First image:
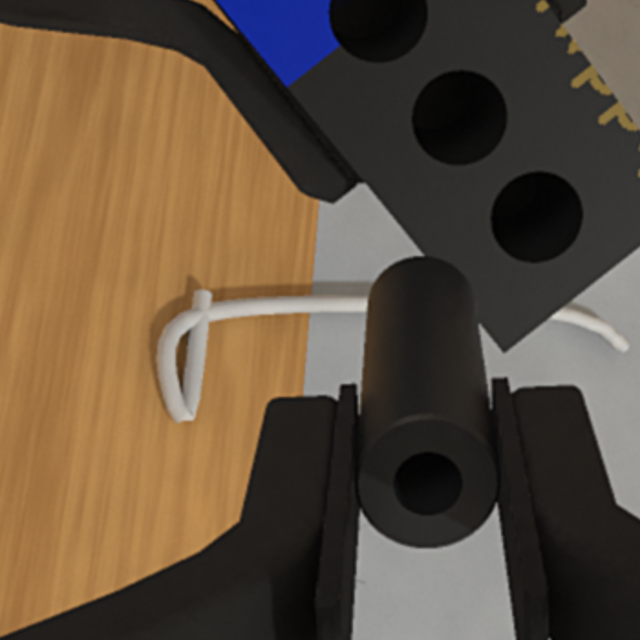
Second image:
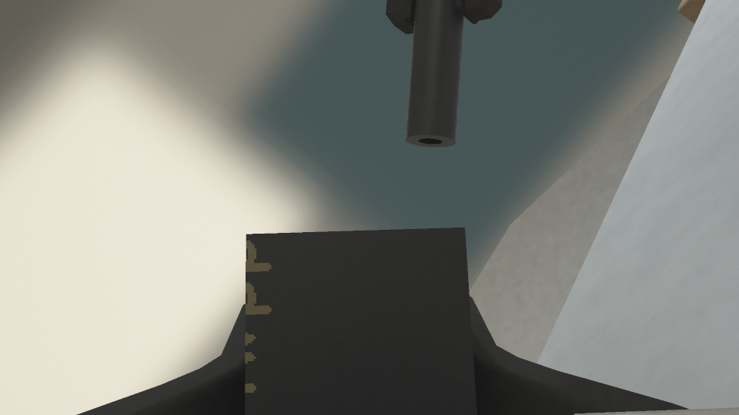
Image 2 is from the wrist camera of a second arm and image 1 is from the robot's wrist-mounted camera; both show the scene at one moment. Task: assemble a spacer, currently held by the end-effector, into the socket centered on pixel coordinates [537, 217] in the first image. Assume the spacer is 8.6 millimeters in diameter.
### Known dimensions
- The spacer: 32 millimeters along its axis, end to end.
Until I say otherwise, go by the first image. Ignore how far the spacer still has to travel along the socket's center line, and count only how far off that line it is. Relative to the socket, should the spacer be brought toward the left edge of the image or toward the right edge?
It should be brought toward the right edge.

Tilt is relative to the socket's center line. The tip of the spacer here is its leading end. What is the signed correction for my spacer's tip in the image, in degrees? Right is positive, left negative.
-8°

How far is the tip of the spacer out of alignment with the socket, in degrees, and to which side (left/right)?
8 degrees, right

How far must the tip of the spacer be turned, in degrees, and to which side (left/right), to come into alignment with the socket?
8 degrees, left

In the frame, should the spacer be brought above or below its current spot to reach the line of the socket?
Above

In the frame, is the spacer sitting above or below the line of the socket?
Below
